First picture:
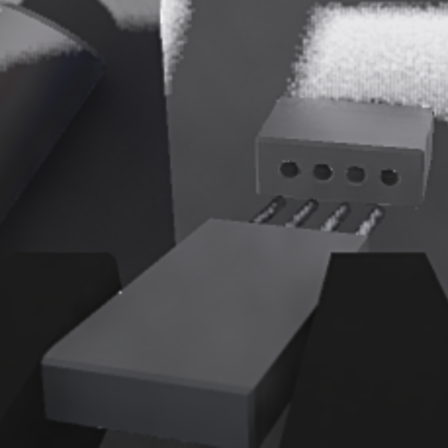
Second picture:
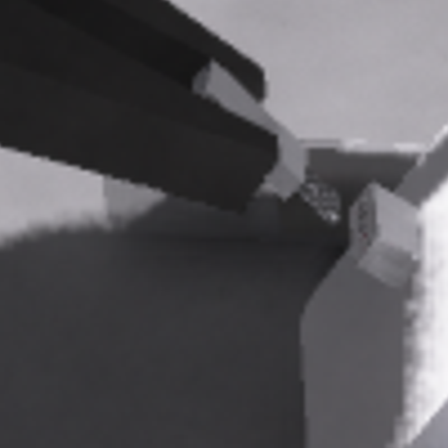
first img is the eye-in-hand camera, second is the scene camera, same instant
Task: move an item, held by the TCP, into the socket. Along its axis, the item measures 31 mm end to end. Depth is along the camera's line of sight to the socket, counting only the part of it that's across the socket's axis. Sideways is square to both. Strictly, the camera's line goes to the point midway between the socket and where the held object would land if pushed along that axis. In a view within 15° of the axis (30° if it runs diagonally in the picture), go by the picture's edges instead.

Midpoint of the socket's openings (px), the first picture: (338, 174)
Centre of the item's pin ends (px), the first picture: (329, 207)
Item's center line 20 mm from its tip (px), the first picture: (230, 312)
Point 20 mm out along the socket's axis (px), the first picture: (288, 310)
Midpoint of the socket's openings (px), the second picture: (361, 222)
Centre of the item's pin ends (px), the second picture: (337, 214)
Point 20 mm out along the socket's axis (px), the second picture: (261, 164)
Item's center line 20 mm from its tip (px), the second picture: (250, 131)
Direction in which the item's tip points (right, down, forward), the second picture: [0.66, 0.63, 0.41]
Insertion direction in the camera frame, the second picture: [0.77, 0.41, 0.48]
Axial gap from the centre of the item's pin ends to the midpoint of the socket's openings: 4.3 mm
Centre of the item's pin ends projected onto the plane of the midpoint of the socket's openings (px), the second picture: (358, 226)
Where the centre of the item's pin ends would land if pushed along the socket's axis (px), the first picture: (337, 182)
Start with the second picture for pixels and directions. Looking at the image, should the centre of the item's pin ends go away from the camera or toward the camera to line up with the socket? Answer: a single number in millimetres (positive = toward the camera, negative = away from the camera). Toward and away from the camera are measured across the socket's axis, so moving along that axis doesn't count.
0.5
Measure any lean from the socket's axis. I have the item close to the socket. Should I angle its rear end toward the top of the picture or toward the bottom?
Bottom
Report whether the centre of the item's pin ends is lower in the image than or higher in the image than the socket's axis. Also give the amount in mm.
0.9 mm lower
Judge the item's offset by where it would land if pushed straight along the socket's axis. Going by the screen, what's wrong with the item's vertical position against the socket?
It's low
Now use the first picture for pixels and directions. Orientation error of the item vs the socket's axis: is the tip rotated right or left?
Right
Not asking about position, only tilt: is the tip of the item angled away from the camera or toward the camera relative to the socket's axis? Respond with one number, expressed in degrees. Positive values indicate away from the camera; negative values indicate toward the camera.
7
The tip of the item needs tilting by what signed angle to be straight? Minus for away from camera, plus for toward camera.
+7°
